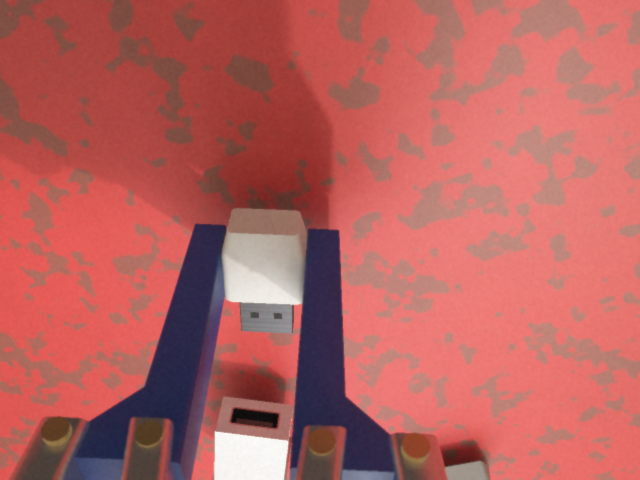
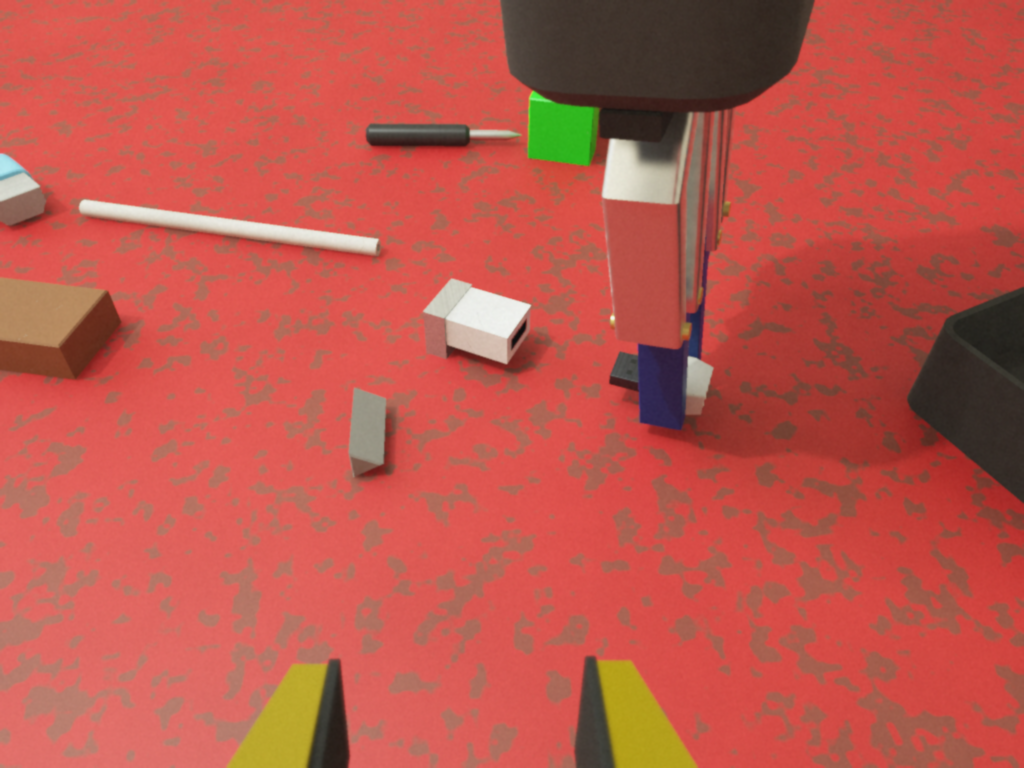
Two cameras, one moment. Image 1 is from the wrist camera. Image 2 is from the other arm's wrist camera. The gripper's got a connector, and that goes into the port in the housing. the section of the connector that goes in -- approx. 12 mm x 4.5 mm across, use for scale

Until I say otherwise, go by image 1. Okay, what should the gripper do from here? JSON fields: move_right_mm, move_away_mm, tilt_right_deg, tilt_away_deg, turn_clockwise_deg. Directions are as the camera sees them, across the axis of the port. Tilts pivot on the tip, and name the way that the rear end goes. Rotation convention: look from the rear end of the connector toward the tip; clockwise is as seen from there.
{"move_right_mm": -1.5, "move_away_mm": 0.1, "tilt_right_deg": 4, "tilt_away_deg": 0, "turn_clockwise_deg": 3}
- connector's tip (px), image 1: (267,326)
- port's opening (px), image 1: (255,418)
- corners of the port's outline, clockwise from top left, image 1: (233,407), (279,413), (277,428), (230,422)
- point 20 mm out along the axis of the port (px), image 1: (258,368)
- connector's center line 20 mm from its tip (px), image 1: (265,260)
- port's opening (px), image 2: (518,334)
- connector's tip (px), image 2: (614,367)
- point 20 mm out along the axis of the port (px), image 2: (573,351)
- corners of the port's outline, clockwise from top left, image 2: (526,318), (526,329), (511,350), (511,339)
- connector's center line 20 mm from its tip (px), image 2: (674,382)
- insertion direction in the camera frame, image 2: [-0.91, -0.30, 0.29]
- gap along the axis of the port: 35 mm
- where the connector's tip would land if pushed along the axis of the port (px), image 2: (517,337)
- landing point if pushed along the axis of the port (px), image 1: (260,418)

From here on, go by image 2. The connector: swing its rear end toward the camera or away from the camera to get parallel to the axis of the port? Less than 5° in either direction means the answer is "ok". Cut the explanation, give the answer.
ok

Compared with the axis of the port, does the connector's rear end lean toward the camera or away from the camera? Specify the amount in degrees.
away, 3°
